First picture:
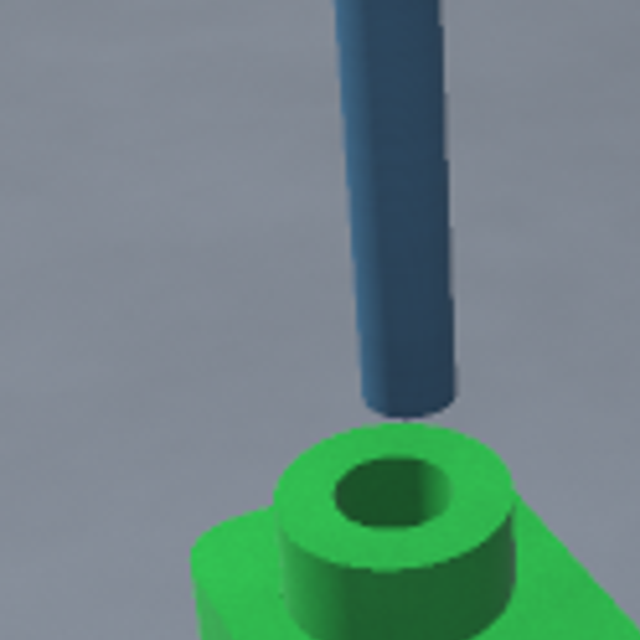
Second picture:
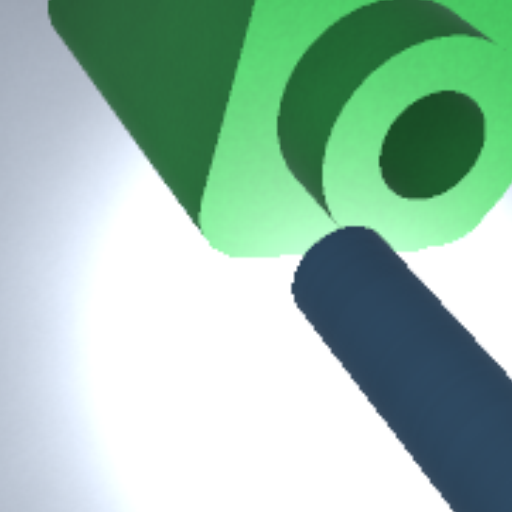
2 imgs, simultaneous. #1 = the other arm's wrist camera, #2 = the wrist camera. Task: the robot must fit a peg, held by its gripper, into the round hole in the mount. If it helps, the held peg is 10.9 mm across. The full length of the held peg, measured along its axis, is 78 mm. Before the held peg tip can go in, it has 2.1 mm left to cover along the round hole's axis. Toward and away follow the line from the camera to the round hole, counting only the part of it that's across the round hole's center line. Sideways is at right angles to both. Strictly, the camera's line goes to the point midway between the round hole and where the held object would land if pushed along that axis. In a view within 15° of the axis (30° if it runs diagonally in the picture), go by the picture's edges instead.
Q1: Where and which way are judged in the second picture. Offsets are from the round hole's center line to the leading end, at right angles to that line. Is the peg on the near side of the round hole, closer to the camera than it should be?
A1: No
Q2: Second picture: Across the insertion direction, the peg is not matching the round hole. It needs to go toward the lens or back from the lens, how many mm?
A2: Toward the lens, 2 mm.
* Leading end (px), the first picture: [409, 392]
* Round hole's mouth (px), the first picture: [393, 492]
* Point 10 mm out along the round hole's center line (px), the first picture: [389, 415]
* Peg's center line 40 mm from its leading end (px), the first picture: [391, 69]
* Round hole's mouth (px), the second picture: [434, 145]
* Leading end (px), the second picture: [341, 273]
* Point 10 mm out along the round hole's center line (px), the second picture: [479, 186]
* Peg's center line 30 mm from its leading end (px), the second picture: [483, 442]
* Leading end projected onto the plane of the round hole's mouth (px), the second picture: [332, 263]
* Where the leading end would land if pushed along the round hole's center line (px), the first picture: [410, 407]
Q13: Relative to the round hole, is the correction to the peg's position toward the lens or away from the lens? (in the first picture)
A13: Toward the lens
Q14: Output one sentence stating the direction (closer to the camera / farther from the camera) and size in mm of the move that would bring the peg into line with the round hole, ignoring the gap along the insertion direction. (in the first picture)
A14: Move it 16 mm closer to the camera.
